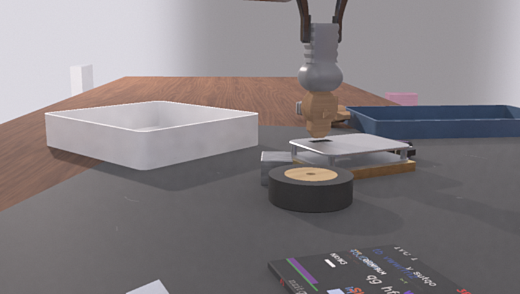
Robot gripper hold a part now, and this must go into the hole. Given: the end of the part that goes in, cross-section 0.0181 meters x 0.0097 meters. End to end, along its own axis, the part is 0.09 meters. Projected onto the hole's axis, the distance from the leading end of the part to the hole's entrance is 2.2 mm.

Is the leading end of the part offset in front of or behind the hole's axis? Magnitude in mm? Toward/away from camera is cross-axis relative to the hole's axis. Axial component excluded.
Can't tell exactly from this view: probably between 6.0 mm in front and 12.0 mm behind. A closer look or another angle would help.

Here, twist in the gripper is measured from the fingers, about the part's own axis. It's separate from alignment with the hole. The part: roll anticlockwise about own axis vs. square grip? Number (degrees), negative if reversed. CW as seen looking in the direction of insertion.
-12

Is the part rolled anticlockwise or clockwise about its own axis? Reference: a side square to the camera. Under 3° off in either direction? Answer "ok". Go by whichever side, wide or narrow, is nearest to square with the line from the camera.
anticlockwise

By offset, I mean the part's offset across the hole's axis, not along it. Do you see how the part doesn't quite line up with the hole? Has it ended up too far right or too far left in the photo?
It's ended up too far left.
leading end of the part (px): x=318, y=137
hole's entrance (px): x=320, y=141
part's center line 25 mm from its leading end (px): x=319, y=106
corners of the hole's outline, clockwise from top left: x=307, y=140, x=326, y=139, x=334, y=141, x=314, y=143
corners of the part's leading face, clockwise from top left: x=312, y=137, x=321, y=136, x=324, y=137, x=314, y=138
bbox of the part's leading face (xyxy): [312, 136, 324, 138]
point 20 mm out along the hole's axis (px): x=321, y=116
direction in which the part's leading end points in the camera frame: [-0.01, 0.98, 0.20]
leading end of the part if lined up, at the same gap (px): x=320, y=138
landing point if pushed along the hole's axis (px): x=318, y=140
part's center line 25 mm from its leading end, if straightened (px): x=319, y=106
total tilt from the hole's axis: 0°
